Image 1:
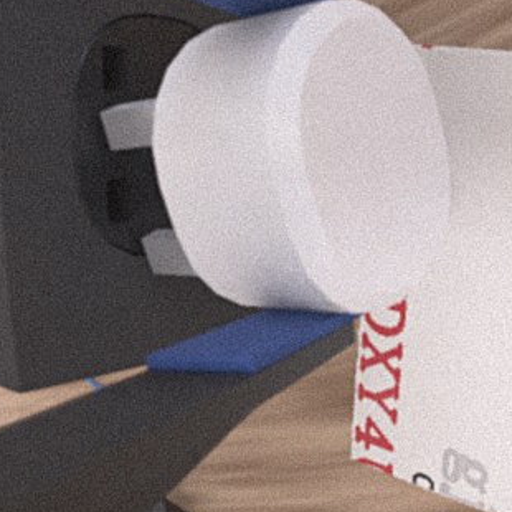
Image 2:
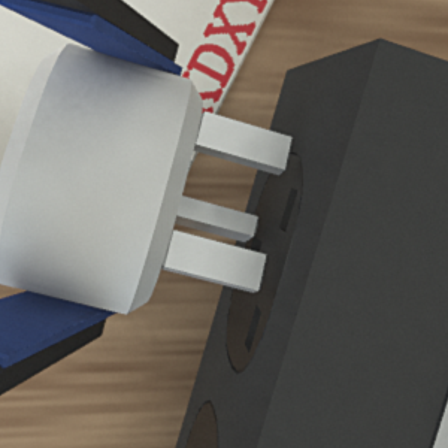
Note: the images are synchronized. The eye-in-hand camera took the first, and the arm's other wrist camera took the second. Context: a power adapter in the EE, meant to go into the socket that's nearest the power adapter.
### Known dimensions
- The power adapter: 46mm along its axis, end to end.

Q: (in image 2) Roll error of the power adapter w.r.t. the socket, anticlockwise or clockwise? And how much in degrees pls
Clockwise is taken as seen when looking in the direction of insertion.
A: 19° anticlockwise
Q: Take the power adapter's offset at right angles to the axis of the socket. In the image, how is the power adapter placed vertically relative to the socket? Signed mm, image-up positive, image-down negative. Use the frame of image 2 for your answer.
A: +6 mm
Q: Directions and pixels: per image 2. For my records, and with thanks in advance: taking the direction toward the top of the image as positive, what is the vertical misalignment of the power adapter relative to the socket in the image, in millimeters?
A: +6 mm
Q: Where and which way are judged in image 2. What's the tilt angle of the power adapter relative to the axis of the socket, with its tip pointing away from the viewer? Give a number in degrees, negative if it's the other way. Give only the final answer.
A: -1
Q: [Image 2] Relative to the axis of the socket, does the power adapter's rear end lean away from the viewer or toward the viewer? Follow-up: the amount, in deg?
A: 1° away
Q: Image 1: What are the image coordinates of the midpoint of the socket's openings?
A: (161, 134)
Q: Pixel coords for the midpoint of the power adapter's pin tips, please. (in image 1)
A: (173, 170)
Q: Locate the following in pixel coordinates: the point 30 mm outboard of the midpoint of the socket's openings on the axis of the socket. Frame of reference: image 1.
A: (282, 120)
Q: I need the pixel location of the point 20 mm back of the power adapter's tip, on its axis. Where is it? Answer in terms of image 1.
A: (252, 164)
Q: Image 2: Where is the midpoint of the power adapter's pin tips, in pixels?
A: (262, 223)
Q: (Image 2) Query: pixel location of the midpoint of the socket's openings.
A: (260, 258)
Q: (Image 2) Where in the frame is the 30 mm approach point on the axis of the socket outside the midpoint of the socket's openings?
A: (105, 217)
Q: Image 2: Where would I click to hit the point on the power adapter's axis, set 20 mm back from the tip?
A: (160, 195)
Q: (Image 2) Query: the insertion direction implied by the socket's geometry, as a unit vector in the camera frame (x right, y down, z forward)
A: [0.95, 0.27, 0.18]
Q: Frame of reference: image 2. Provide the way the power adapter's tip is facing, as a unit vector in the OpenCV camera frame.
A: [0.95, 0.27, 0.16]
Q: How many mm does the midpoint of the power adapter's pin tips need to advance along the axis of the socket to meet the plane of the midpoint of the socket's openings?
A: 1 mm
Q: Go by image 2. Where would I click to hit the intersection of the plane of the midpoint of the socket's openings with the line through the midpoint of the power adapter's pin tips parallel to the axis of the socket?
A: (269, 225)
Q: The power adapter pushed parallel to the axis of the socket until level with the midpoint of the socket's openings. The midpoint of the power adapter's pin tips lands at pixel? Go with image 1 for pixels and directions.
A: (168, 170)
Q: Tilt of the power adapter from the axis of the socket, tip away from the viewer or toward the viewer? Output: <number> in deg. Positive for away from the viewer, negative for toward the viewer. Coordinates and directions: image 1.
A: -1
